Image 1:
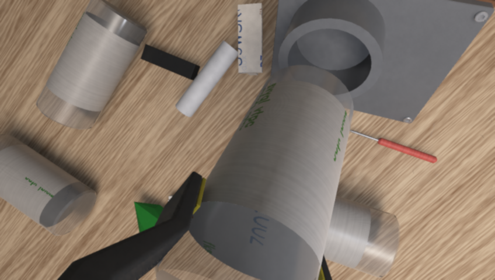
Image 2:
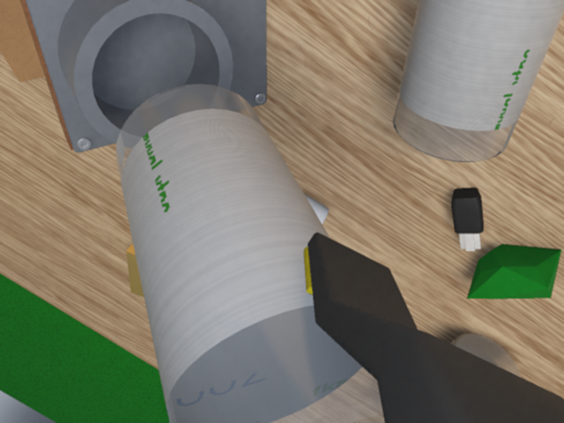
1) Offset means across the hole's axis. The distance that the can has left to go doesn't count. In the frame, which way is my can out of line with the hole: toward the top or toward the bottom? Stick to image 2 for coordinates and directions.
bottom
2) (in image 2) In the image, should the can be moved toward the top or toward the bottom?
Top
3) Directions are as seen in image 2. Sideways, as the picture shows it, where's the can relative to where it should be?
Too far left
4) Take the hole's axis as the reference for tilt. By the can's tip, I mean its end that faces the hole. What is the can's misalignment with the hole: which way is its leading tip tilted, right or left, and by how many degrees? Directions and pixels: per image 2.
Right, 9 degrees
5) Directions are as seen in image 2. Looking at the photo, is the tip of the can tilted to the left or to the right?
To the right.
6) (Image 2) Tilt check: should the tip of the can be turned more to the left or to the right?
left
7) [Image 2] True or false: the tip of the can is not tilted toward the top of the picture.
False
